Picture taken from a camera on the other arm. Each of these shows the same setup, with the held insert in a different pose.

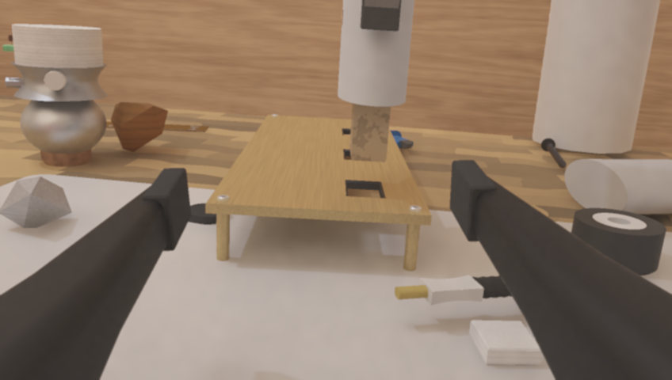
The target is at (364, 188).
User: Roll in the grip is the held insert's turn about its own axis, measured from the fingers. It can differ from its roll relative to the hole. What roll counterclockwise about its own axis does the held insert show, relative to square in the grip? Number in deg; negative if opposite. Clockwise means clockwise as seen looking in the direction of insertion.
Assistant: 0

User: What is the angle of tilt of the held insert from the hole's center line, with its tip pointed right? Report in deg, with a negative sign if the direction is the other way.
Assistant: 0

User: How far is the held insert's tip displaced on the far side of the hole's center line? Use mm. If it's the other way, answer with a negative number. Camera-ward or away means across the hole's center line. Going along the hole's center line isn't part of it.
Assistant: 0.0

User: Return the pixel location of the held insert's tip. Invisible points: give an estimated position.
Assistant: (366, 155)

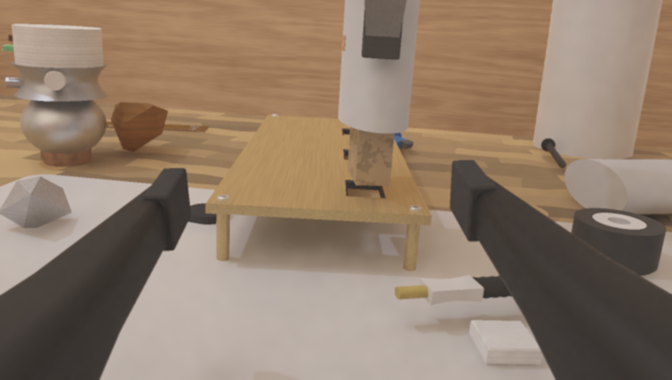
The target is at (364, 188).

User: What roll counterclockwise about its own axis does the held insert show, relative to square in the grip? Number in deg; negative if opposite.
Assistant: 6

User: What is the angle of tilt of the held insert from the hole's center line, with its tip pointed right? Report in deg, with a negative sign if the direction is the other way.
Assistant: 0

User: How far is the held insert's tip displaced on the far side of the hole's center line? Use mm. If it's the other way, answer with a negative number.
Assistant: -1.7

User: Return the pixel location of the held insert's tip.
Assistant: (367, 178)

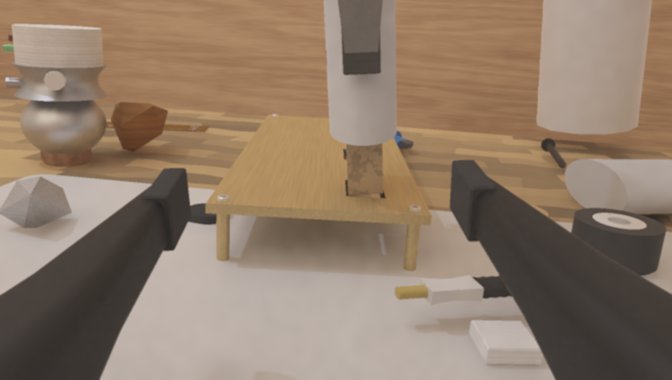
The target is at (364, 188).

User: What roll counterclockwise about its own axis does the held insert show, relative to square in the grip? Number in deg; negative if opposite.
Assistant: 0

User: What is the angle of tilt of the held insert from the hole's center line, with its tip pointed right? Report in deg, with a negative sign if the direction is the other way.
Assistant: 6

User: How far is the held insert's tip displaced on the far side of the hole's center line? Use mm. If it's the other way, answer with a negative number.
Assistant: 0.0

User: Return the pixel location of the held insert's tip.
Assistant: (364, 185)

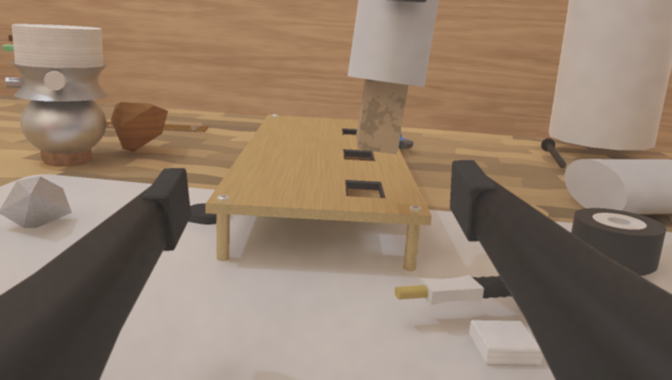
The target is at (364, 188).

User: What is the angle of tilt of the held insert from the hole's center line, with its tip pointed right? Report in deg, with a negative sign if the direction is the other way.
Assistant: -4

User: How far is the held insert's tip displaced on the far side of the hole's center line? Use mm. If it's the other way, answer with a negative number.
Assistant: -29.3

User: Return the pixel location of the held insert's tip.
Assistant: (375, 147)

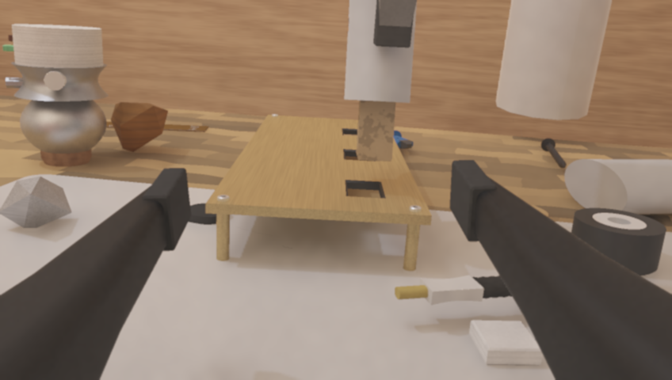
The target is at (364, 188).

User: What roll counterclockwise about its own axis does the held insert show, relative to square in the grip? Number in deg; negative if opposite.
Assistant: -7

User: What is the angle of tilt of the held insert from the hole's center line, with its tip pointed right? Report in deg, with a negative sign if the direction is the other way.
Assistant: 1

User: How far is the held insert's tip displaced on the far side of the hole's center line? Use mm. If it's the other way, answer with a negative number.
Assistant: 5.2

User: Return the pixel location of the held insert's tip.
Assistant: (373, 158)

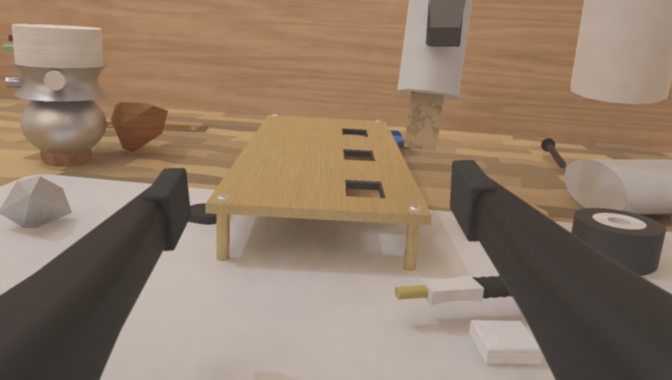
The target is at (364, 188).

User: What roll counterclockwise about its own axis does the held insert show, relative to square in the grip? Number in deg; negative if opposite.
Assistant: -9

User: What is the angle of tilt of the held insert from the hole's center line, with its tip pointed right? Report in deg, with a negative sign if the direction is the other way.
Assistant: -3

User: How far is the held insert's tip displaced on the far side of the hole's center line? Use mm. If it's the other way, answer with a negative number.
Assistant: 23.9

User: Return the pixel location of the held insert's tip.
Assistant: (420, 148)

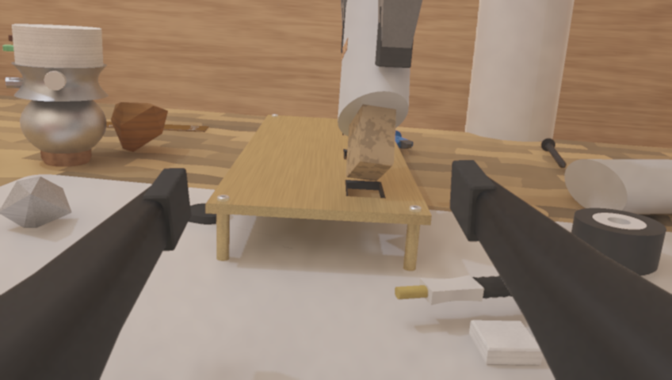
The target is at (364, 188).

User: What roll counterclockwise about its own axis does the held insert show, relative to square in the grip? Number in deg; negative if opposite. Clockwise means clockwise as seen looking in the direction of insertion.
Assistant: -2

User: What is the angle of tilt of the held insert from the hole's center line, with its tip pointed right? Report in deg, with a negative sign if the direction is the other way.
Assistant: 1

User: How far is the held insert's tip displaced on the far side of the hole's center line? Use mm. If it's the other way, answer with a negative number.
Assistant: -4.8

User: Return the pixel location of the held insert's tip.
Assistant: (368, 171)

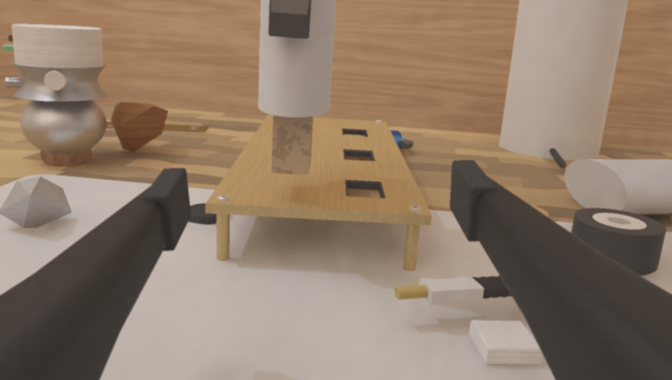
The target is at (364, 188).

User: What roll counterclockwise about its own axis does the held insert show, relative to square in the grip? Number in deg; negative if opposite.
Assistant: 0

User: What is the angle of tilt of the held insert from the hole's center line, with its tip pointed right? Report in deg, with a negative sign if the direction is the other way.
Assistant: 0

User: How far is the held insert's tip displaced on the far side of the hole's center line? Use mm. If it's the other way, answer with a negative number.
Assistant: -12.9

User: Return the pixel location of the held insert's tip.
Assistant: (292, 167)
